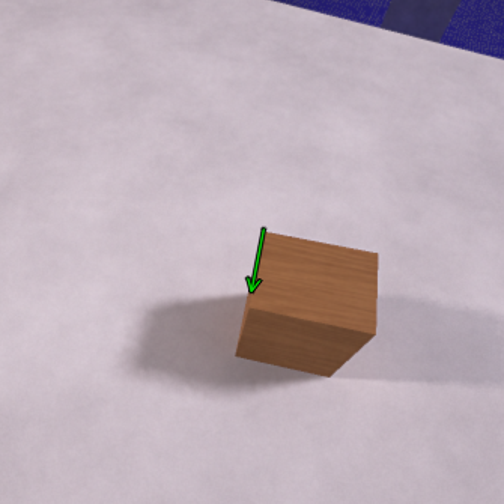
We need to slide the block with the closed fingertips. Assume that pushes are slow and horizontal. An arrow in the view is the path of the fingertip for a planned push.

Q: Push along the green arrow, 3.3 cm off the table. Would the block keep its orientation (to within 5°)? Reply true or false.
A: false
